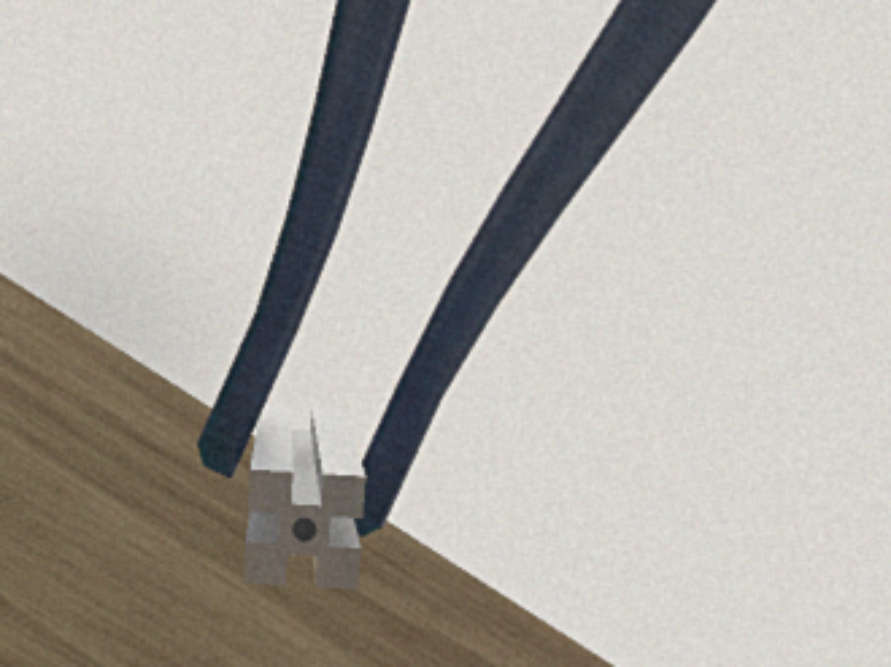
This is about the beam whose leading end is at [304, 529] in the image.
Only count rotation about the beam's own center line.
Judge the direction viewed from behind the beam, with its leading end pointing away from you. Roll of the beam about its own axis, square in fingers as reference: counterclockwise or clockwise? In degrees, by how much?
clockwise, 21°
